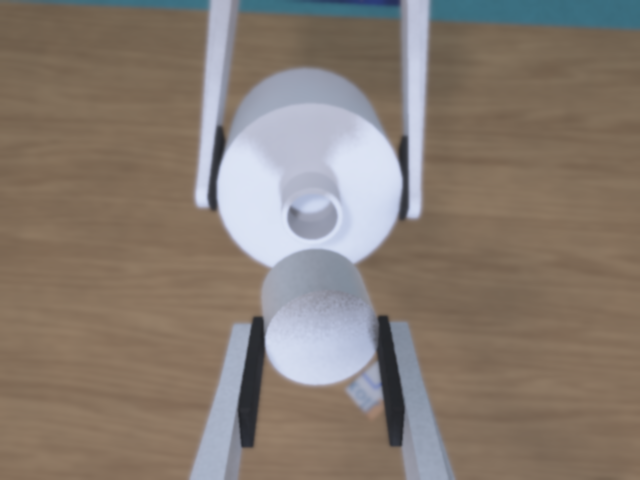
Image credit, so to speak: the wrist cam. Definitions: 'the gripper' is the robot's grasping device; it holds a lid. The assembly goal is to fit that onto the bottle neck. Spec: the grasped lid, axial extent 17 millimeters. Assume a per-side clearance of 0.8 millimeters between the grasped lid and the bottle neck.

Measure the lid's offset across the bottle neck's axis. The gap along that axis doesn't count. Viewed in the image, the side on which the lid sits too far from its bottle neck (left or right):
Left

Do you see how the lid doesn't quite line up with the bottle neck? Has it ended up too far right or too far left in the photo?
It's ended up too far left.

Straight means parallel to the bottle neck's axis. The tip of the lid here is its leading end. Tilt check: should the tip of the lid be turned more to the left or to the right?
right

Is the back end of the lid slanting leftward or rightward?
It slants rightward.

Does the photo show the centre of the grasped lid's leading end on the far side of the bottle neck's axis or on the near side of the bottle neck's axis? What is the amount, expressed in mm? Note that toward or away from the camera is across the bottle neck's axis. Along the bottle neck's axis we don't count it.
2 mm to the near side

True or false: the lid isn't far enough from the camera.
True
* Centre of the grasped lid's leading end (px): [312, 293]
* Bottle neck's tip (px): [312, 217]
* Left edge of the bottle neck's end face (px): [281, 219]
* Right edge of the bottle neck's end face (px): [343, 214]
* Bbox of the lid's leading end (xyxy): [261, 247, 362, 335]
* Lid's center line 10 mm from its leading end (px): [318, 318]
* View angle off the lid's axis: 33 degrees
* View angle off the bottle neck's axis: 25 degrees
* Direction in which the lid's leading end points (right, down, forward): [-0.13, -0.45, 0.88]
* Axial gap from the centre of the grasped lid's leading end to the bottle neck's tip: 45 mm
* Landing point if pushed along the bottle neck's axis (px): [306, 210]
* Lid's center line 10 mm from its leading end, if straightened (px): [314, 318]
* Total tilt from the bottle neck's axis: 5 degrees
